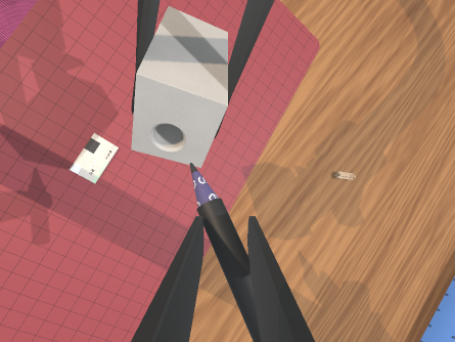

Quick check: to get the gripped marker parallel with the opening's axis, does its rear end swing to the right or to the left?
Left
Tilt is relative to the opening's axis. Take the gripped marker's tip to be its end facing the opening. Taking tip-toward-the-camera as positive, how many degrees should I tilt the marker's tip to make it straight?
-13 degrees
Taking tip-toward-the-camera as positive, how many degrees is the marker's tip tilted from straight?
13 degrees
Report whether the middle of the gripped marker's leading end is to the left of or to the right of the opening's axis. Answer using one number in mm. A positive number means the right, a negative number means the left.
13
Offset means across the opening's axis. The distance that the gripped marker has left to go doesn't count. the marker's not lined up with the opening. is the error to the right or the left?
to the right
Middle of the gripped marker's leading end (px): (190,163)
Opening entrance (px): (168,138)
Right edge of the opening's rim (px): (183,141)
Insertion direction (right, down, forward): [0.01, -0.81, 0.59]
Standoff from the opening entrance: 17 mm
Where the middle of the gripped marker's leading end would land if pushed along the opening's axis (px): (193,139)
